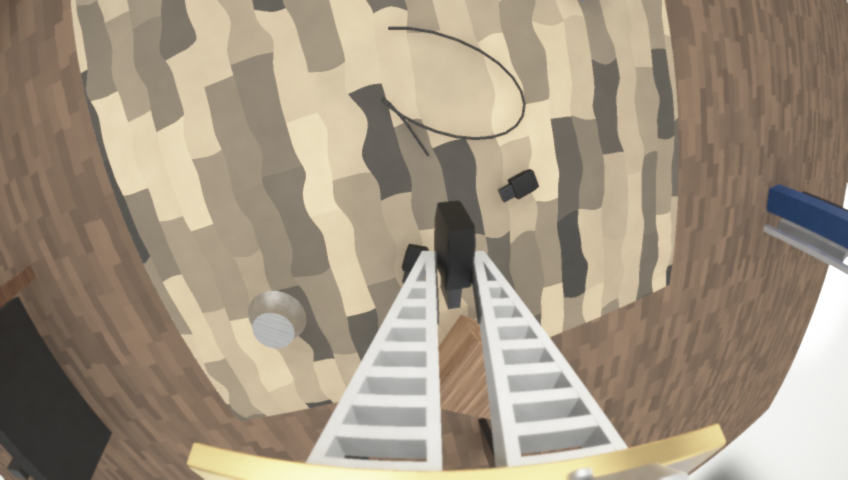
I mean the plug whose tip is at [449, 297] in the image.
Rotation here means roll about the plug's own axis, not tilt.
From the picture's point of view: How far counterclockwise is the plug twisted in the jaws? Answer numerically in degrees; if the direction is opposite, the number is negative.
+12
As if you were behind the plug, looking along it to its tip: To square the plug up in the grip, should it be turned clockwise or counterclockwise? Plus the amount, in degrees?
12 degrees clockwise
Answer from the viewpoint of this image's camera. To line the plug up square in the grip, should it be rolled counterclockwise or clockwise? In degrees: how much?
12 degrees clockwise
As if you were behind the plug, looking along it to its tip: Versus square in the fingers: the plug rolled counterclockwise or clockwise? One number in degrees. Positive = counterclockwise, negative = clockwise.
+12
